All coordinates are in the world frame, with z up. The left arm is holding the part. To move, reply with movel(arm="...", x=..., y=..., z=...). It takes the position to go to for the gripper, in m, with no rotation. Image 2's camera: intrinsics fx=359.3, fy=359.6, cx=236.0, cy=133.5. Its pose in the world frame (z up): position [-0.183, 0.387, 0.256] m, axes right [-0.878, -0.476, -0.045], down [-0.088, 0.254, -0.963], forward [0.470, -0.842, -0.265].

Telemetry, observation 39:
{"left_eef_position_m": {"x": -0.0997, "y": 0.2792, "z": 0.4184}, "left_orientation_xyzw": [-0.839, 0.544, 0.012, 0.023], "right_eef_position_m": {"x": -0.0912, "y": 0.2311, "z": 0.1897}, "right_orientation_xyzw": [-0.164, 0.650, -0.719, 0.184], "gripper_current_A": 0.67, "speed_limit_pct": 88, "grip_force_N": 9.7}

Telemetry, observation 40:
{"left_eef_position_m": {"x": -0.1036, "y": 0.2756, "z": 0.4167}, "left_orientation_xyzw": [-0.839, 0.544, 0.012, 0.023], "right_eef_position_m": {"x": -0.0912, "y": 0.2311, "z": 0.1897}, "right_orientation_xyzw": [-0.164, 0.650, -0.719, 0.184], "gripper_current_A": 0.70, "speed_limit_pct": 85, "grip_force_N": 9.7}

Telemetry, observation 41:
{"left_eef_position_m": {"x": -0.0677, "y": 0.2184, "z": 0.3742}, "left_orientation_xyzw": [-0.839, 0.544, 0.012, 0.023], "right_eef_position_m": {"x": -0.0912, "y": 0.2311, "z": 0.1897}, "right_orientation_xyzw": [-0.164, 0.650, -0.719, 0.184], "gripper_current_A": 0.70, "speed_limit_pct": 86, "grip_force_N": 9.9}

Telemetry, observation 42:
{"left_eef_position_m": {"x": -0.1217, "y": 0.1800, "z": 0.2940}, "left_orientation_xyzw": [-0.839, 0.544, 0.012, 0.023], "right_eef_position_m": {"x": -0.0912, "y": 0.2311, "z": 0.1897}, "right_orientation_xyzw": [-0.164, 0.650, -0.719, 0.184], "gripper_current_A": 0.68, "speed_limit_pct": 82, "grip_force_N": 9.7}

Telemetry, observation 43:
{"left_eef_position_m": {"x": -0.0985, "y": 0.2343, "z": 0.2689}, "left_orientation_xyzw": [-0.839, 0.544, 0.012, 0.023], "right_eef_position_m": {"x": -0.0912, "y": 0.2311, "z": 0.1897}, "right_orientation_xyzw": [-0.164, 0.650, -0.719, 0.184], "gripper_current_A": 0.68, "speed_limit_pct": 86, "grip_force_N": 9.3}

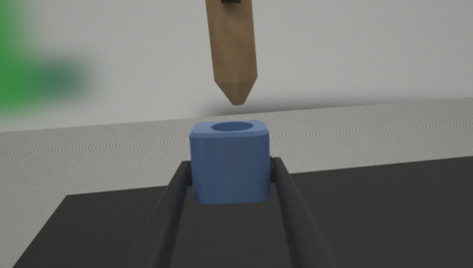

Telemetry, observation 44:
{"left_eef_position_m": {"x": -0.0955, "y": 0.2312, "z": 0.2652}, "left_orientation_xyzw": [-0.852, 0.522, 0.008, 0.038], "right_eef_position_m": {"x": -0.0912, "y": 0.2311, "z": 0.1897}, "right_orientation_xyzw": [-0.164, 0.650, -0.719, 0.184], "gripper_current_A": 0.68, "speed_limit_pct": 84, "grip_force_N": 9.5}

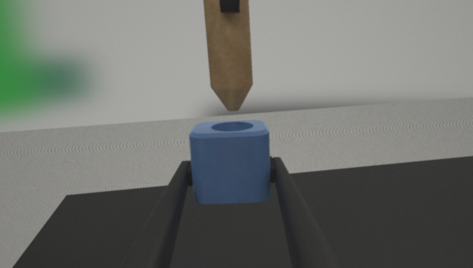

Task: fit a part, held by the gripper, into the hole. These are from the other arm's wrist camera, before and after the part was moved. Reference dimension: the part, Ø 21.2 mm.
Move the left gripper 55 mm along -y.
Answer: movel(arm="left", x=-0.0955, y=0.1762, z=0.2652)
